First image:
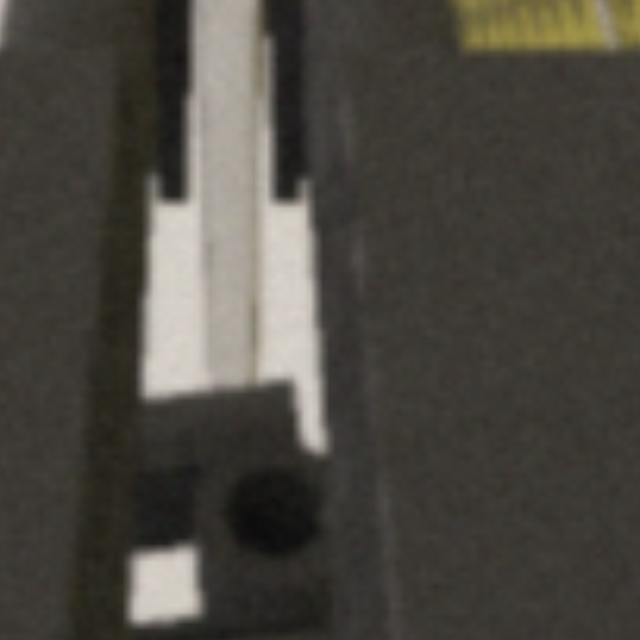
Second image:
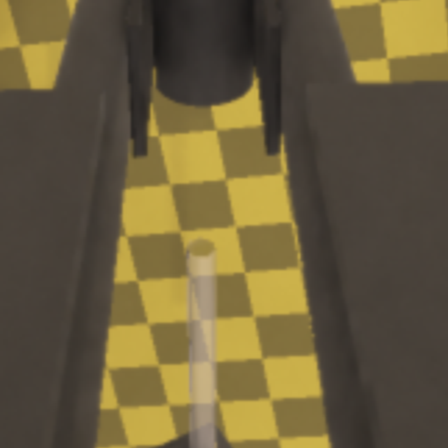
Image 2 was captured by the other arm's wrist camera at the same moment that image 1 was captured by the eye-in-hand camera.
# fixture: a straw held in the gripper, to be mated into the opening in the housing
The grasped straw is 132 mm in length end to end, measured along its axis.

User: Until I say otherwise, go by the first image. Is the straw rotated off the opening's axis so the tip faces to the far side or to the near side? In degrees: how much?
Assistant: 0°
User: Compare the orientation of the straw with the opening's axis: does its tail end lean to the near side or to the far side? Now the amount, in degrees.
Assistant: 0°
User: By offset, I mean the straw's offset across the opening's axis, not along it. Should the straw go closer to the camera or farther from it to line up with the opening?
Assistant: Farther
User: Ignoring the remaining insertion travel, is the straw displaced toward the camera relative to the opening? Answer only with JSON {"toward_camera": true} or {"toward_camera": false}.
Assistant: {"toward_camera": true}
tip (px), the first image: (231,368)
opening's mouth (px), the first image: (274,511)
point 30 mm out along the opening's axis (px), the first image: (278,351)
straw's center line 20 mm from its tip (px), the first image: (230,241)
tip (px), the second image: (200,247)
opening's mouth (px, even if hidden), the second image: (204,79)
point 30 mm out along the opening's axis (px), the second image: (205,234)
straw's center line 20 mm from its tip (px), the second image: (202,340)
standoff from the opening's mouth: 29.4 mm
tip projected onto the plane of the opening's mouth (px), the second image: (198,93)
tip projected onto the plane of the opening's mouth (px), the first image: (232,524)
